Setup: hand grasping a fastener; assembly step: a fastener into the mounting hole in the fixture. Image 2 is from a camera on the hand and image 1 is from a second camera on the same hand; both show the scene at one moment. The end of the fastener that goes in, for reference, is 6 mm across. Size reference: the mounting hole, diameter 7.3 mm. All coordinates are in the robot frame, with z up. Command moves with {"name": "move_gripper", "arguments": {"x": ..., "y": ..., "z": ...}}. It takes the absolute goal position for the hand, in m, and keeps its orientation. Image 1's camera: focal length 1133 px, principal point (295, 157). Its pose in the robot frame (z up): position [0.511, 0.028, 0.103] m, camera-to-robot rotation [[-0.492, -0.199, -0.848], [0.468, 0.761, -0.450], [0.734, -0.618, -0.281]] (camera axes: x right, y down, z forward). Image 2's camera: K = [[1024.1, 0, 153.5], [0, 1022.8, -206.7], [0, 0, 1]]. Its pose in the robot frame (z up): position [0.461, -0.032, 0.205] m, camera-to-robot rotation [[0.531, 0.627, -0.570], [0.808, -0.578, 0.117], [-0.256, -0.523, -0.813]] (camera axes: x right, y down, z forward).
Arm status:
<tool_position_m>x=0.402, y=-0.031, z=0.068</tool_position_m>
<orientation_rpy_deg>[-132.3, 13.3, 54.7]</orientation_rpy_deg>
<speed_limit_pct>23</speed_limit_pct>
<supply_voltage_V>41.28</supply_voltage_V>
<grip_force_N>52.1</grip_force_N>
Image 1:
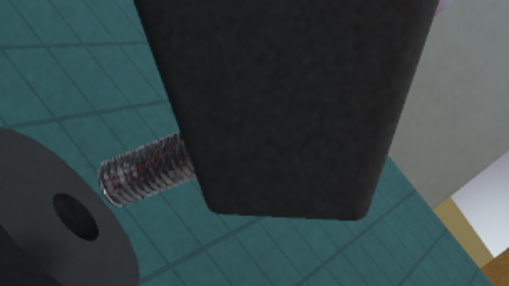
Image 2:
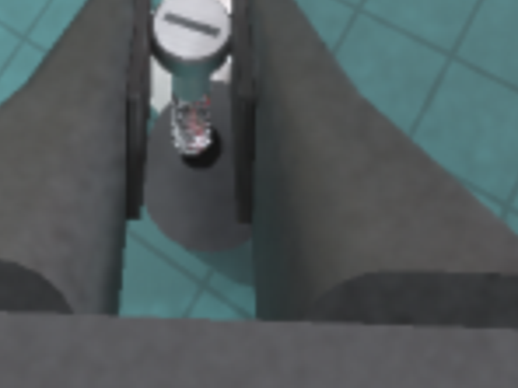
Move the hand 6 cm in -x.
{"name": "move_gripper", "arguments": {"x": 0.342, "y": -0.031, "z": 0.068}}
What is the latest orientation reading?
[-132.3, 13.3, 54.7]
